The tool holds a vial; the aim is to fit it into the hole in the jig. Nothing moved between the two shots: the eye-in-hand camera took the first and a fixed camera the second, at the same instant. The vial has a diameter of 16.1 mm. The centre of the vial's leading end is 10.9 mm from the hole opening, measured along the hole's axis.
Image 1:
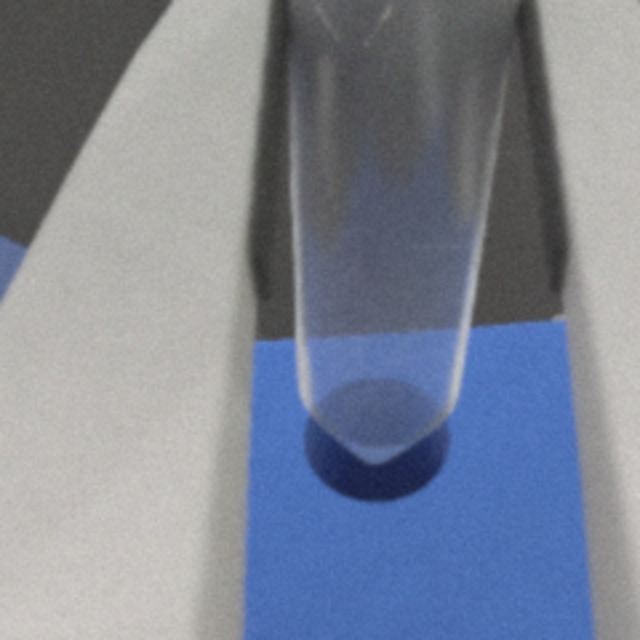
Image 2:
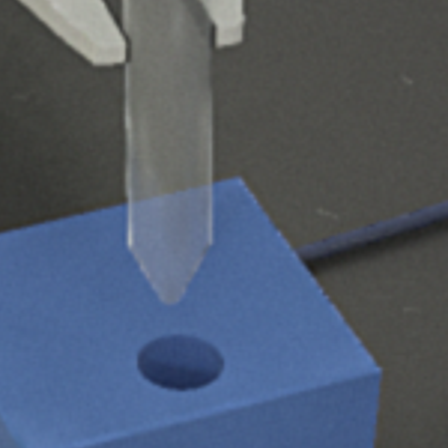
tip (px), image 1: (375, 448)
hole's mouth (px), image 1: (376, 438)
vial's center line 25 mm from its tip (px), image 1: (382, 316)
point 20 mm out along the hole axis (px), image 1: (373, 346)
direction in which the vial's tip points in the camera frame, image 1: [-0.07, 0.76, 0.65]
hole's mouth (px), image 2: (180, 362)
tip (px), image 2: (170, 297)
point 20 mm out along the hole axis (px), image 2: (184, 284)
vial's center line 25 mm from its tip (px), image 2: (168, 198)
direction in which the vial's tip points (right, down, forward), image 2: [0.05, 0.72, 0.69]
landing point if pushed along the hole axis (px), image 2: (168, 339)
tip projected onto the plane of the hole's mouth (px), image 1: (377, 492)

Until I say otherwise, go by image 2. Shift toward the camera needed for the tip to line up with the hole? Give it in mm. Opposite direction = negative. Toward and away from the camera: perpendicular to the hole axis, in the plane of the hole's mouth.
7.0

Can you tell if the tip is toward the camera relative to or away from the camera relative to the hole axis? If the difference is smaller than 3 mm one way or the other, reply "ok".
away

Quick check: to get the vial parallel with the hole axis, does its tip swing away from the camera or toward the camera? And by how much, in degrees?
toward, 1°

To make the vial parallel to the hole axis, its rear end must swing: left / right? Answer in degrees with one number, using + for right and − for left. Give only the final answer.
3

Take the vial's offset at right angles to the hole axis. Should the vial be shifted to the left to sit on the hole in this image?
No

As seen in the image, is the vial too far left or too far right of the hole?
Too far left
